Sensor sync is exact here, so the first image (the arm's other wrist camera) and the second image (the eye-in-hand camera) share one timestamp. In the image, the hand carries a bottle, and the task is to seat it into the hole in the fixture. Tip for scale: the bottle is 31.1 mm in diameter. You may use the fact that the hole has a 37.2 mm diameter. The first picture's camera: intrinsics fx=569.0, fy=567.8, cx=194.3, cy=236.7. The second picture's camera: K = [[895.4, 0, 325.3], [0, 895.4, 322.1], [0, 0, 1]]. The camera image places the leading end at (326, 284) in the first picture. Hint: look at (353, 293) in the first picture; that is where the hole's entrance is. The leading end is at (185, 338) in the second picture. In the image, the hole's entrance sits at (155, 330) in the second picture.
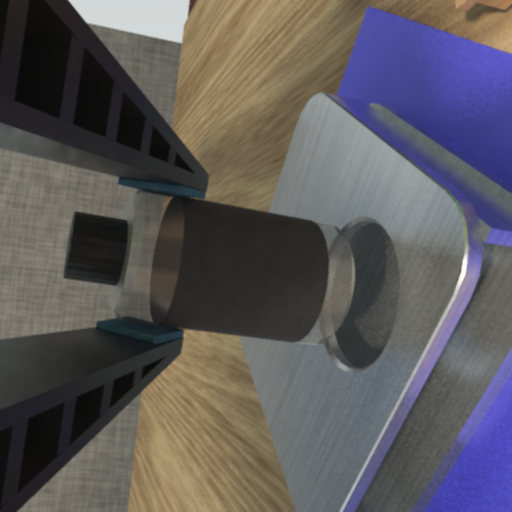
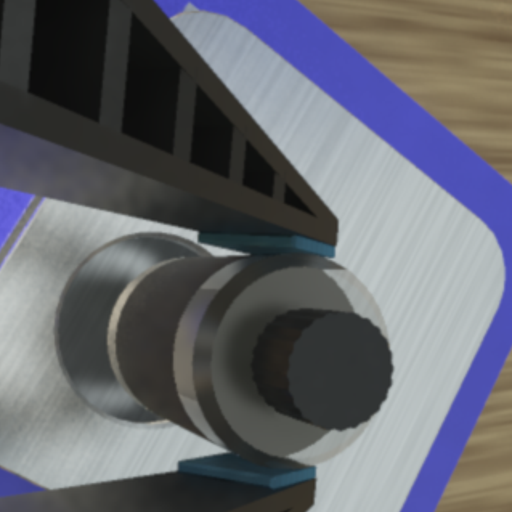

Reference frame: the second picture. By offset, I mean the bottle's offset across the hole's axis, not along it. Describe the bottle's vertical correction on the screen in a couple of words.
Move it up

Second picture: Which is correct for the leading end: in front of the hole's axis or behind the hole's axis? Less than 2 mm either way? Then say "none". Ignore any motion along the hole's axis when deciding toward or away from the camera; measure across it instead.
Behind

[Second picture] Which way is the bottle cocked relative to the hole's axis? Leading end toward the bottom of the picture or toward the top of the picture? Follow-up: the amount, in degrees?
Up, 2°

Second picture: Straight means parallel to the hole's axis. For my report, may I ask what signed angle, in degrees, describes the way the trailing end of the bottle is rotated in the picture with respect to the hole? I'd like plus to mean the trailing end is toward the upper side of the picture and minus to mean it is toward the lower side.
-2°

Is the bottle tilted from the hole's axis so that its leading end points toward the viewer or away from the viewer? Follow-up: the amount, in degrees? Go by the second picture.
Away, 1°

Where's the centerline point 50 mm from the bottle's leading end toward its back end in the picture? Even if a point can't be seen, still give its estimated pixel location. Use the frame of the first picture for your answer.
(134, 254)

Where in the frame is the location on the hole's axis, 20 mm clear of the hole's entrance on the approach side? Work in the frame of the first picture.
(279, 284)

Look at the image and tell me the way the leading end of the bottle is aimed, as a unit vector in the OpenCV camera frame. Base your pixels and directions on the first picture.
[0.95, 0.16, 0.25]

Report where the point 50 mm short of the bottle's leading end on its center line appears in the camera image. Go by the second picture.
(292, 360)

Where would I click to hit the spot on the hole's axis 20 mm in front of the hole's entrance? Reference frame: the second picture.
(189, 333)

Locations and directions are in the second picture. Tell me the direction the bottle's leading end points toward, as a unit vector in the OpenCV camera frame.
[-0.45, -0.05, 0.89]

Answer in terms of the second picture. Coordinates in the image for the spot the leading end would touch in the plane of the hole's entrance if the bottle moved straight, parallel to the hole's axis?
(176, 337)

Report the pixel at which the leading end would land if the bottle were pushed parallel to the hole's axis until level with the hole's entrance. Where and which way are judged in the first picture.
(345, 287)
